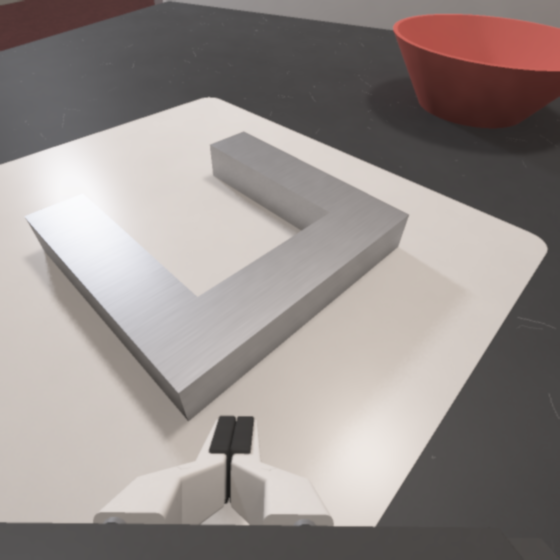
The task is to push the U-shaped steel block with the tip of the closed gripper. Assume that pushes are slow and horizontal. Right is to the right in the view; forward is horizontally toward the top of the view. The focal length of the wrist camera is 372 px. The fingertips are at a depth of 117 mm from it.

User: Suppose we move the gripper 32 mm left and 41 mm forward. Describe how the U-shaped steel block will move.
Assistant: It slides, and turns clockwise by about 15° (seen from above).

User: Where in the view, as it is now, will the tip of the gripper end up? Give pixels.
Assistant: [163, 331]

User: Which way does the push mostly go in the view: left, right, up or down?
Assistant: up

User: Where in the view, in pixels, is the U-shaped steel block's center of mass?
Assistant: [239, 243]
